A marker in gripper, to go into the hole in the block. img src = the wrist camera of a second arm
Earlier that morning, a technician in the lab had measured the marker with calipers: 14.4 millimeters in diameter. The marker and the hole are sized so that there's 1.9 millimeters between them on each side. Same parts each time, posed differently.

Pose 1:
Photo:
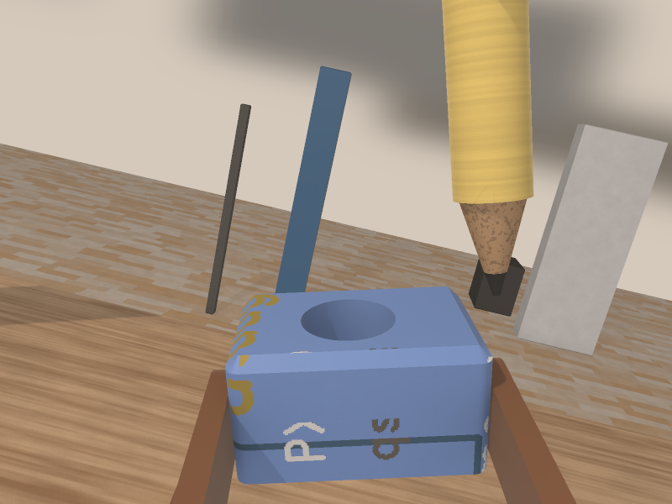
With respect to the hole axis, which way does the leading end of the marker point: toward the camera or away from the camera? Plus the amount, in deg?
7° toward
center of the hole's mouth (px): [348, 318]
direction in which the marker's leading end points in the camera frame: [0.09, 0.98, 0.20]

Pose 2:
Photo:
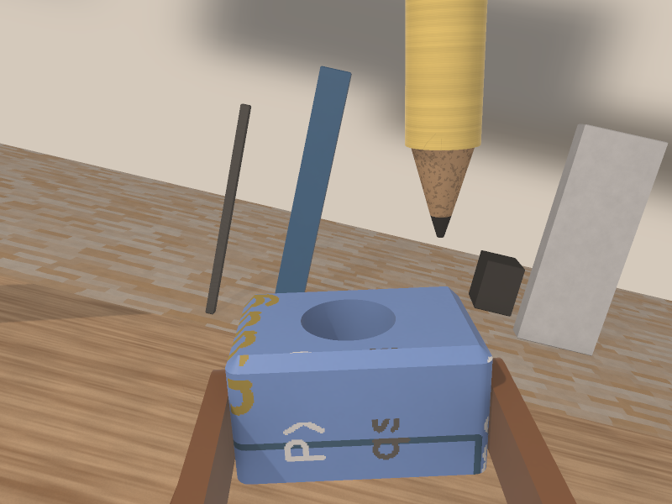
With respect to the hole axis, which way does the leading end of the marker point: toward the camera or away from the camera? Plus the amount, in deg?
0°
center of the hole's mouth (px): [348, 318]
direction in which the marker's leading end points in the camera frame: [0.04, 0.95, 0.32]

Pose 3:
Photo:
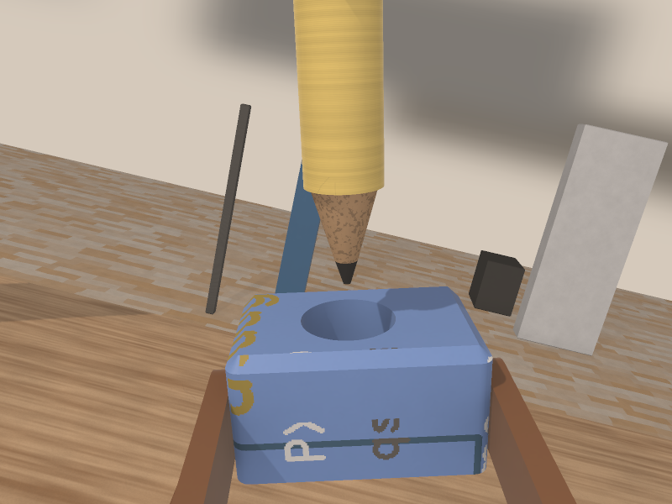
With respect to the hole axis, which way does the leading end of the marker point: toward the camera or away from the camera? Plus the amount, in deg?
0°
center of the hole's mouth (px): [348, 318]
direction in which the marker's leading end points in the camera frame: [0.04, 0.95, 0.32]

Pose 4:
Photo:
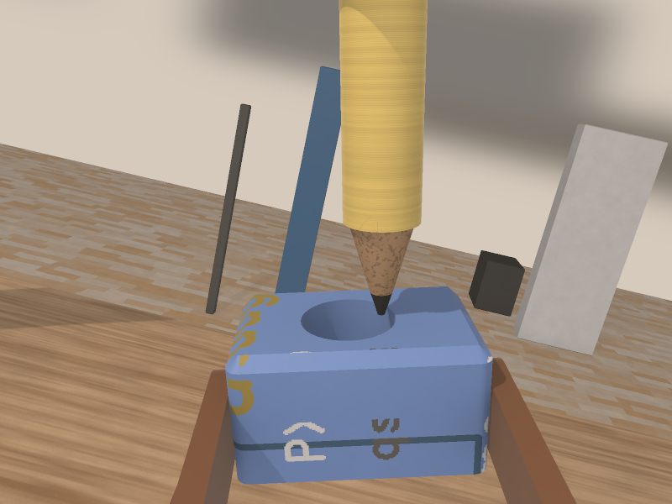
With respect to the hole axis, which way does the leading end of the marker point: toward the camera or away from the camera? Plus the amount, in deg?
0°
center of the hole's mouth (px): [348, 318]
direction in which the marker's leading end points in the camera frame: [0.02, 0.95, 0.32]

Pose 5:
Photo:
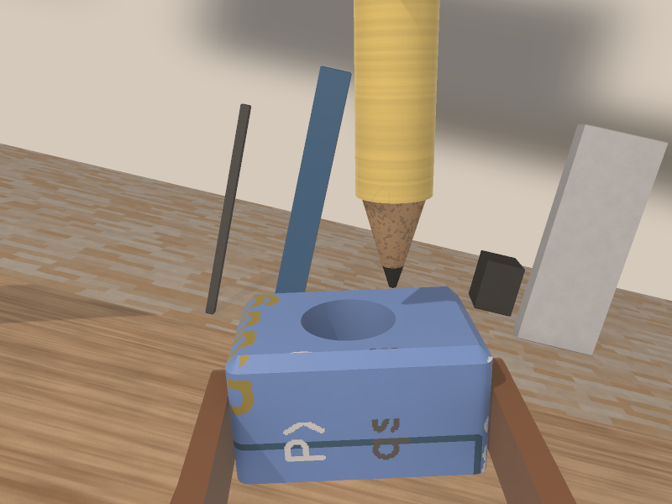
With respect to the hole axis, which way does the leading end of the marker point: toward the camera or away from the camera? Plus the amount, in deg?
0°
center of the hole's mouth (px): [348, 318]
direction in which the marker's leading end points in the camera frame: [0.02, 0.95, 0.32]

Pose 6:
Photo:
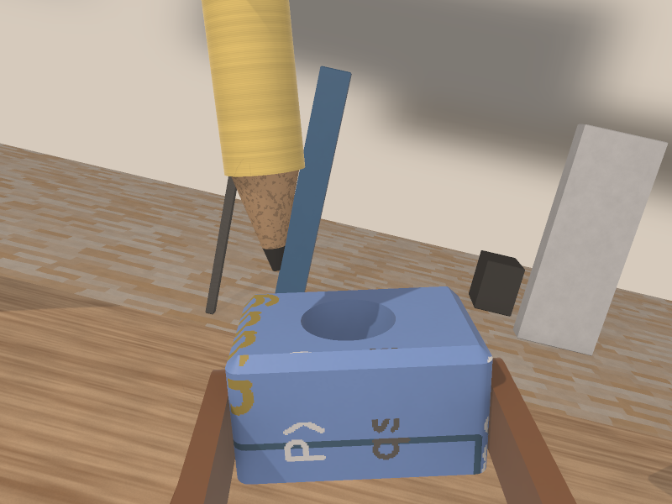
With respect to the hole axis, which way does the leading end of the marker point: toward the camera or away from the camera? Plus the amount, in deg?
4° toward
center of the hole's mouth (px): [348, 318]
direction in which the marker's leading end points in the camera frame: [0.08, 0.96, 0.25]

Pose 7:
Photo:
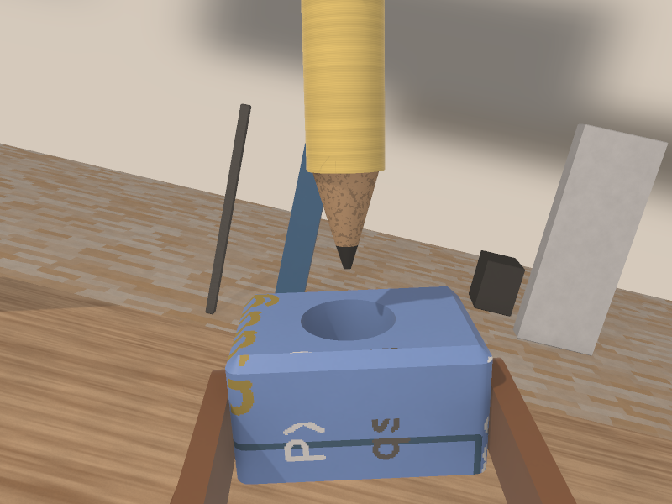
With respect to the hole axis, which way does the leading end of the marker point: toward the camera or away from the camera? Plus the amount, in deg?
6° toward
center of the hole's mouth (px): [348, 318]
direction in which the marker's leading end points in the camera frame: [0.02, 0.97, 0.22]

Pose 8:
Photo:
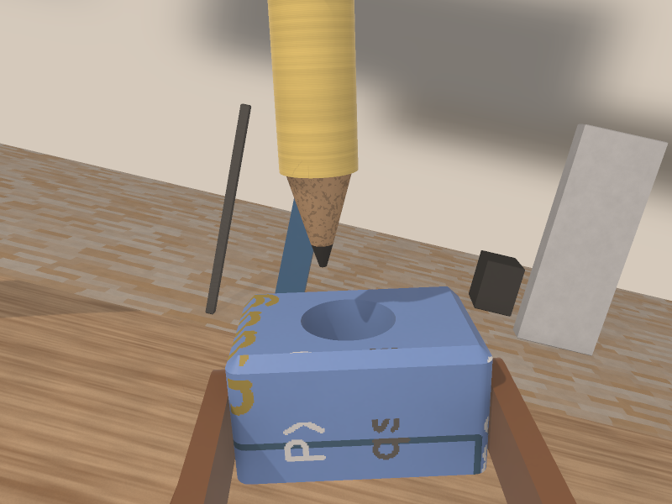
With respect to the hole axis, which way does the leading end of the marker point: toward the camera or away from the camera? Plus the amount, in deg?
0°
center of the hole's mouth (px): [348, 318]
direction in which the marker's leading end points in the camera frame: [0.04, 0.95, 0.32]
